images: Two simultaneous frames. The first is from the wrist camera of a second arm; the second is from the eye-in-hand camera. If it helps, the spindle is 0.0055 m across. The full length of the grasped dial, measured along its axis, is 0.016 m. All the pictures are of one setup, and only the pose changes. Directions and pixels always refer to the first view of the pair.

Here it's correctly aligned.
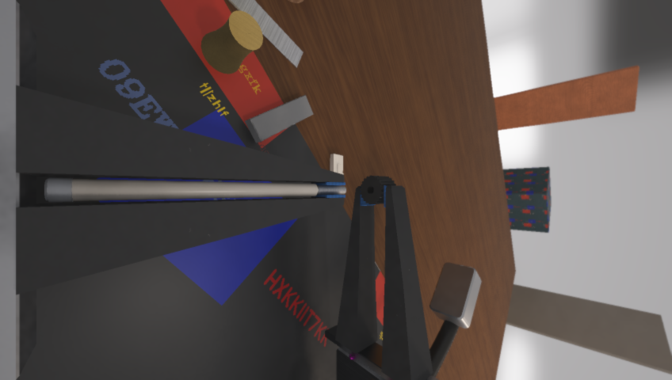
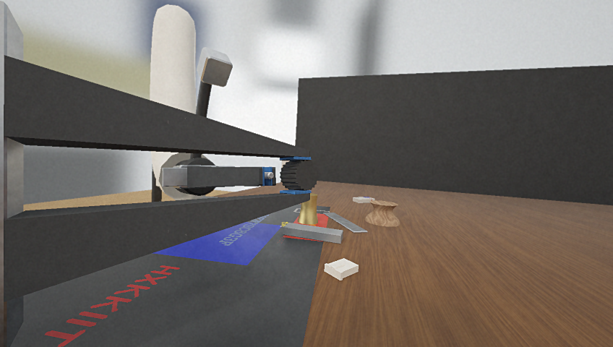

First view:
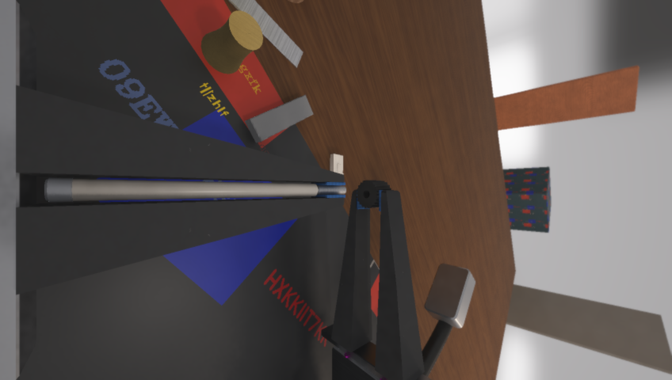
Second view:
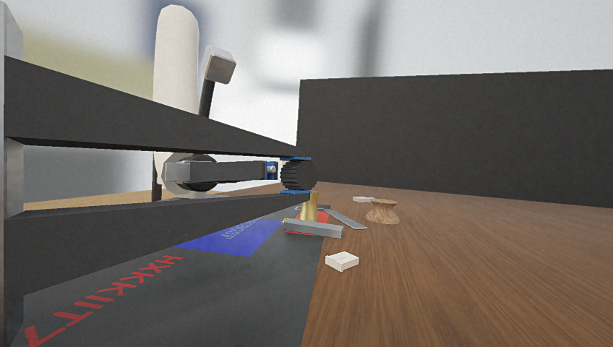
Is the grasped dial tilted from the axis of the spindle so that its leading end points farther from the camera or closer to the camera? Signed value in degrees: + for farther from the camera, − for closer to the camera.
0

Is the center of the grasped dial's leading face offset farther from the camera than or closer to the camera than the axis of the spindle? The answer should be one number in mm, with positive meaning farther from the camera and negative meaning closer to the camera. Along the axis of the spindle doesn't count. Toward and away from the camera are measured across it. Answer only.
4.8

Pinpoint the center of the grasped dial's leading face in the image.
(366, 194)

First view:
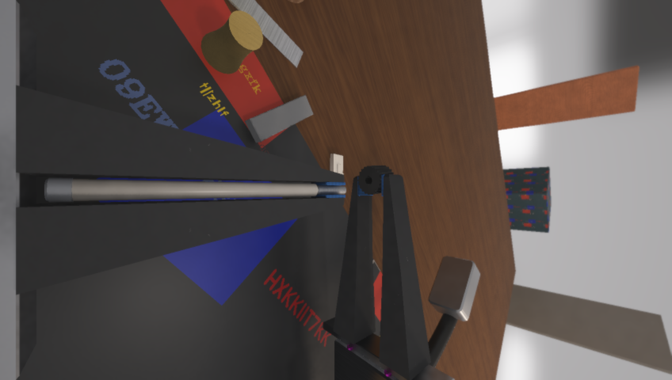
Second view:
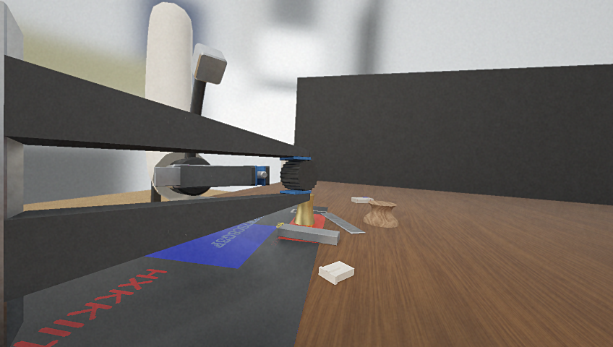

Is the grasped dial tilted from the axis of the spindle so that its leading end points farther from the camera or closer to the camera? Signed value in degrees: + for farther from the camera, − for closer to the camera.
-2

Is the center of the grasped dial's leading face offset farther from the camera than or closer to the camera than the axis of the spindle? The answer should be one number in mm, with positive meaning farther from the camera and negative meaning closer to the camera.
0.4

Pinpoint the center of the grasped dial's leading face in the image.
(368, 180)
